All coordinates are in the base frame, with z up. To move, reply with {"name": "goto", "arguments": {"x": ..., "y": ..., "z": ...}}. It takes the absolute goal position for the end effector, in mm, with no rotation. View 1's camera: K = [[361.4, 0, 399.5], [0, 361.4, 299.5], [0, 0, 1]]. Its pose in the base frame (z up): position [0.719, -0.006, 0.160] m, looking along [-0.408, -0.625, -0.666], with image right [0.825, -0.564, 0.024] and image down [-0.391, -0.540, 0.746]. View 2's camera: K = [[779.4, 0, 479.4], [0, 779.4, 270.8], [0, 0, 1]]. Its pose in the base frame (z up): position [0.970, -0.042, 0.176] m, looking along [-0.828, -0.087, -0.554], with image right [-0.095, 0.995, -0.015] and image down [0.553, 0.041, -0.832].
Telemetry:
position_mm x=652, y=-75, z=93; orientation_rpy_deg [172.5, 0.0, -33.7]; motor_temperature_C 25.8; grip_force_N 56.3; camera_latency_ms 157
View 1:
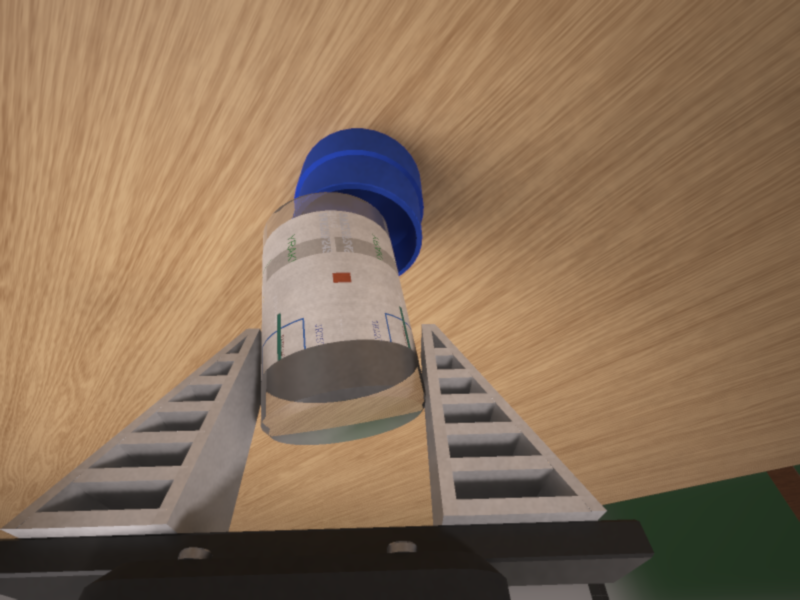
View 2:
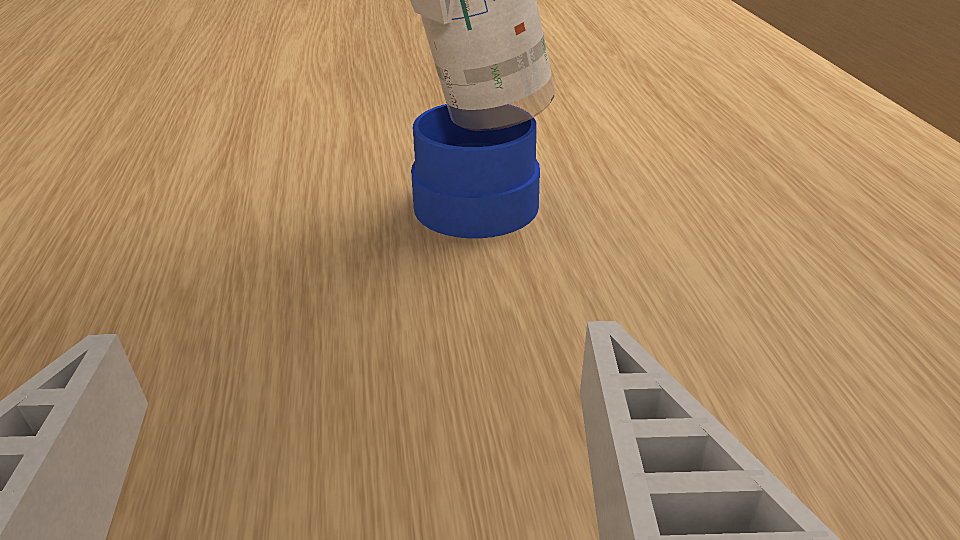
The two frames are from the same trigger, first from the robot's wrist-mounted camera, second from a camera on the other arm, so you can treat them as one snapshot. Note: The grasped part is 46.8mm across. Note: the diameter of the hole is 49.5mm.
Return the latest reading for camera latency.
157 ms
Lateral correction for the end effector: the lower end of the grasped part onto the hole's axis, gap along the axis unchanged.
{"name": "goto", "arguments": {"x": 656, "y": -87, "z": 93}}
